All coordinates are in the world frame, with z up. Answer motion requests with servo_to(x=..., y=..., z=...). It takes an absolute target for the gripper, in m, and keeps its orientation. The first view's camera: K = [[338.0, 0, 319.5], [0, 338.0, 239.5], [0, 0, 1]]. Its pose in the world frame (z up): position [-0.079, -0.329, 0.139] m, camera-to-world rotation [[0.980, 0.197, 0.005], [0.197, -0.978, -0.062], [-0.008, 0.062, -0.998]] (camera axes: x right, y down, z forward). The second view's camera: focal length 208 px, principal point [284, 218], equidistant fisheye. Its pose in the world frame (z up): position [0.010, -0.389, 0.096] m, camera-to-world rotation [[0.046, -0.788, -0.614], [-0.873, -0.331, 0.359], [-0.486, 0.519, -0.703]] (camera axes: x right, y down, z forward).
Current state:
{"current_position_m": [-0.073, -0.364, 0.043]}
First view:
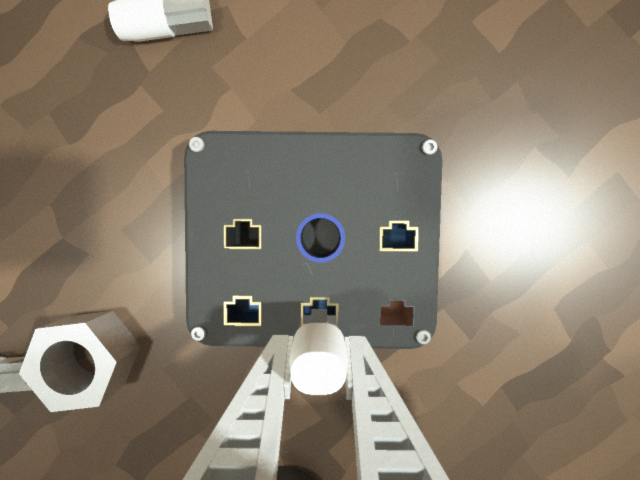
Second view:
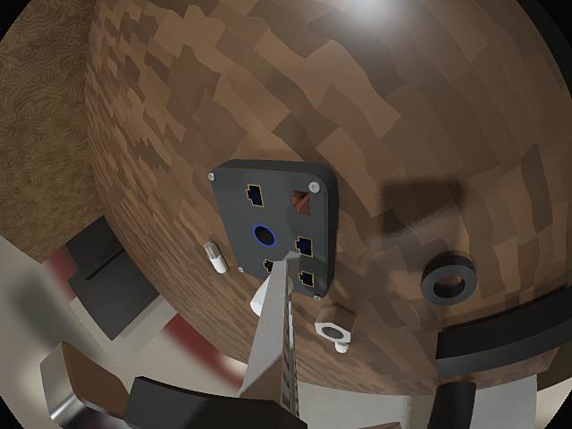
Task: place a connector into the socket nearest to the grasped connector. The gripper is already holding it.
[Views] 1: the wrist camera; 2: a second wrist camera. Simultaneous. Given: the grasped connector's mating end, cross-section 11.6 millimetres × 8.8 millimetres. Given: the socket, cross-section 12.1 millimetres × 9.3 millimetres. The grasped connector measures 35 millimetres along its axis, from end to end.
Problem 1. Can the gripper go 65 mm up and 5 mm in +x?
servo_to(x=-0.068, y=-0.364, z=0.108)
